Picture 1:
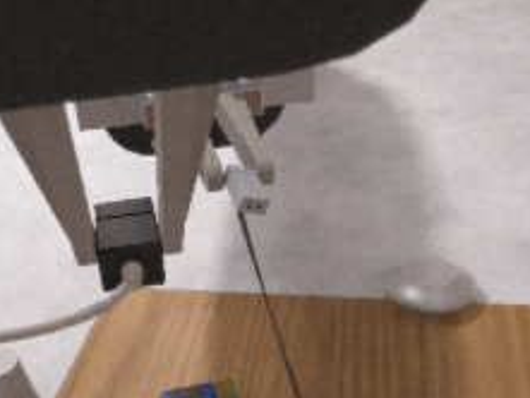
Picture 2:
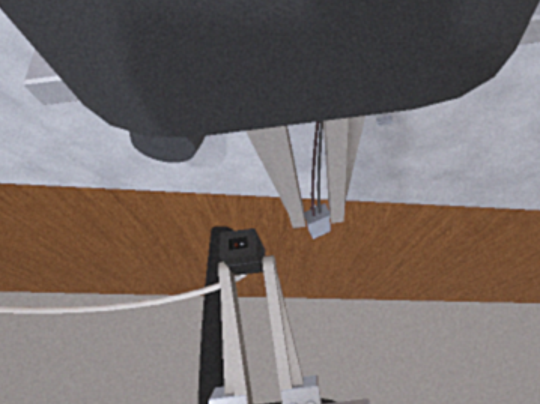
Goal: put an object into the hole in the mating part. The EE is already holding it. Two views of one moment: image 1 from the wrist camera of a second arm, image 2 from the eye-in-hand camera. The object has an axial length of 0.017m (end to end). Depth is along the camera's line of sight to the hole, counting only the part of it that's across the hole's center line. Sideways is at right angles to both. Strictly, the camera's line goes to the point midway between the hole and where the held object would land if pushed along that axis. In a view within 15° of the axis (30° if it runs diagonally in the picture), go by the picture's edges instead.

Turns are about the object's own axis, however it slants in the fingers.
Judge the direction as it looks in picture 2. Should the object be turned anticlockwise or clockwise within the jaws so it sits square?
clockwise
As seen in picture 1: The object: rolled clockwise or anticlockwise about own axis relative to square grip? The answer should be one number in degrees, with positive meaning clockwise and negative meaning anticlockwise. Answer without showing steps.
18
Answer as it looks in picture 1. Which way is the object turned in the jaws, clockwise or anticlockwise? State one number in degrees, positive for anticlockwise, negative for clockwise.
-18
